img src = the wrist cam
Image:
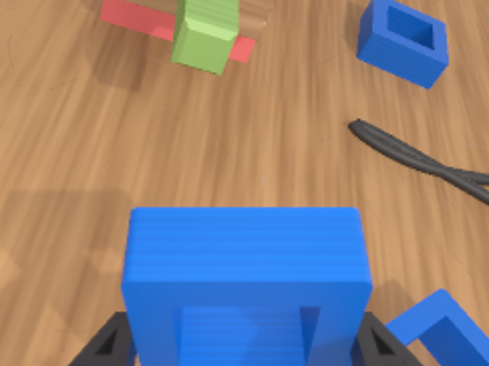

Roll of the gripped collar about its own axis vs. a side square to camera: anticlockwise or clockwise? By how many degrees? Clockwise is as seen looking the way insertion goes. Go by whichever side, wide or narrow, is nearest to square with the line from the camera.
2° clockwise

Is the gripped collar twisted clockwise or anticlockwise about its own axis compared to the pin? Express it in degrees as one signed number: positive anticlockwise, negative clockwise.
19
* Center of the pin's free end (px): (203,51)
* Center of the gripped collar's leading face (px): (242,270)
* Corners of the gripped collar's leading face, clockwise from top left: (128,205), (361,205), (329,320), (151,320)
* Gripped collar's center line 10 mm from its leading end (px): (243,313)
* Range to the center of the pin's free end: 17.6 cm
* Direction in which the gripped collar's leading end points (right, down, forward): [0.00, -0.78, 0.62]
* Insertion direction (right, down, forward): [0.01, -0.77, 0.63]
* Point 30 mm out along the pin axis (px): (198,122)
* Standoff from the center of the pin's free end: 74.4 mm
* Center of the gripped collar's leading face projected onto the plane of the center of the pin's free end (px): (241,54)
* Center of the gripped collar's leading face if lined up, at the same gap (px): (189,267)
